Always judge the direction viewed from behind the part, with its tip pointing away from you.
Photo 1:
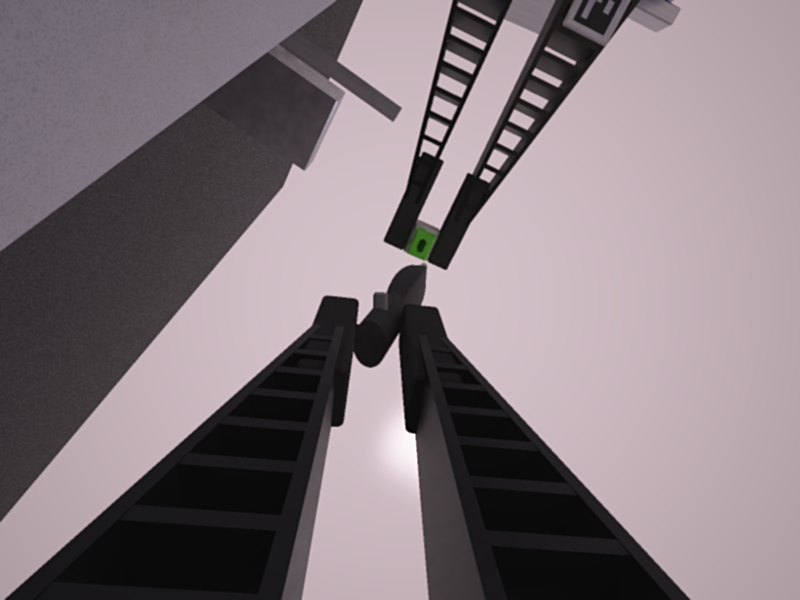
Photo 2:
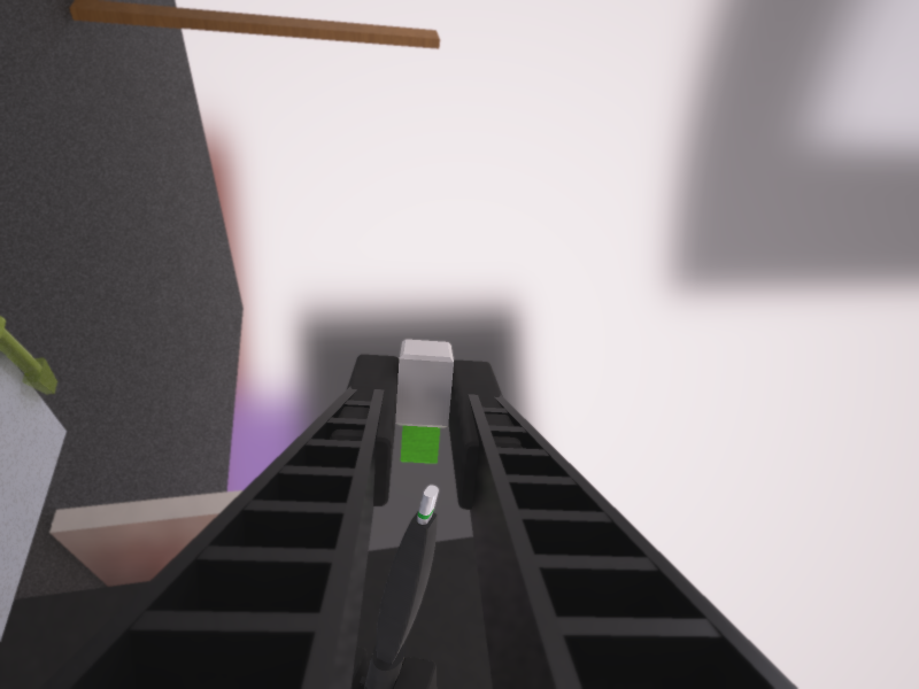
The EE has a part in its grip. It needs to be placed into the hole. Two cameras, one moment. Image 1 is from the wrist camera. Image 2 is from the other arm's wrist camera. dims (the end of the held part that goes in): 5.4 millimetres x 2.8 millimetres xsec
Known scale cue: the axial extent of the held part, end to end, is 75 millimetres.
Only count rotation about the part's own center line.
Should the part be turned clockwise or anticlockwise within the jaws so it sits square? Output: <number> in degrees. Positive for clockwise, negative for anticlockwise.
+5
